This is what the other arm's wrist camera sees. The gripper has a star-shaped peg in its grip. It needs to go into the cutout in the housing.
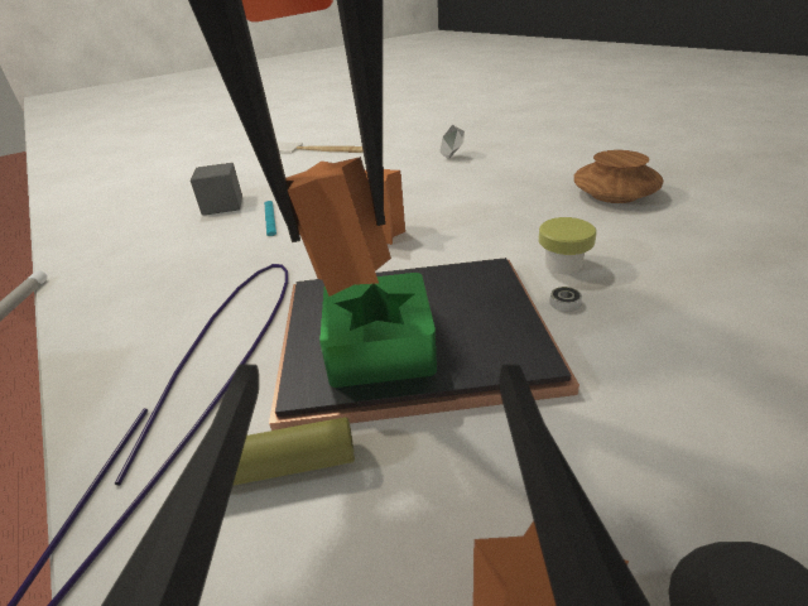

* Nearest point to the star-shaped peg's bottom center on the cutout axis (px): [370, 273]
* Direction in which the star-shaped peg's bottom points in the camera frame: [0.25, 0.83, 0.49]
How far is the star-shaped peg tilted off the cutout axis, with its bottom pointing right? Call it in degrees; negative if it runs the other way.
+10
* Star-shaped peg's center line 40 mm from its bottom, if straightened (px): [341, 191]
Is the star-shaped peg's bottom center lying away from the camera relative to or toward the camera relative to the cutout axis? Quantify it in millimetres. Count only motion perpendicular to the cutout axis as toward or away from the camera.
Away, 1.1 mm
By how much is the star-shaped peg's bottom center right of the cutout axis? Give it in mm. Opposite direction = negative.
-7.7
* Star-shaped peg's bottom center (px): [354, 274]
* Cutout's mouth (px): [375, 306]
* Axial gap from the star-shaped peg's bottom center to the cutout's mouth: 18.7 mm
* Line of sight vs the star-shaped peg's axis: 65°
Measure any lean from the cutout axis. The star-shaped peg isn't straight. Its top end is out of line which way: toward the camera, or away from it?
away
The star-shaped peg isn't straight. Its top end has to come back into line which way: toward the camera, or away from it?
toward
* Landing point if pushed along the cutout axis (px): [359, 307]
